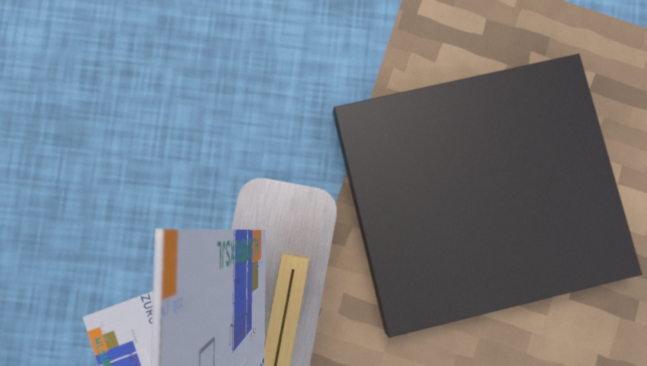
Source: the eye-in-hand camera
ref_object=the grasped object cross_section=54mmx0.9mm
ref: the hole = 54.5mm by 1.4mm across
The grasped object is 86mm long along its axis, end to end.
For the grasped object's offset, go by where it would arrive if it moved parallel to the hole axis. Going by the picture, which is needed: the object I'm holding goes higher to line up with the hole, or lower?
lower
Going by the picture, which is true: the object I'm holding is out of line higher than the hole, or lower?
higher
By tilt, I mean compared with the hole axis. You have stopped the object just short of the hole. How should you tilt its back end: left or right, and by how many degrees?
Right, 3.0°
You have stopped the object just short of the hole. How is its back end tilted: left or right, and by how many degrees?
Left, 3.0°
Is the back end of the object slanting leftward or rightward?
It slants leftward.
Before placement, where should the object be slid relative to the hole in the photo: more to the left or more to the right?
It should be slid more to the right.
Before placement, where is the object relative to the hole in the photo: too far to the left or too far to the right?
It's too far to the left.
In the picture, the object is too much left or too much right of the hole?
Too much left
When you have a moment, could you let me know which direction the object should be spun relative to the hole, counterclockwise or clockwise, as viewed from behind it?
Clockwise
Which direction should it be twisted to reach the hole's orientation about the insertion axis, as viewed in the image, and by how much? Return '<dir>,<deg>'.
clockwise,10.3
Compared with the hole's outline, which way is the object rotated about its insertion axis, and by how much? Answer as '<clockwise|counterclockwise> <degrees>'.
counterclockwise 10.3
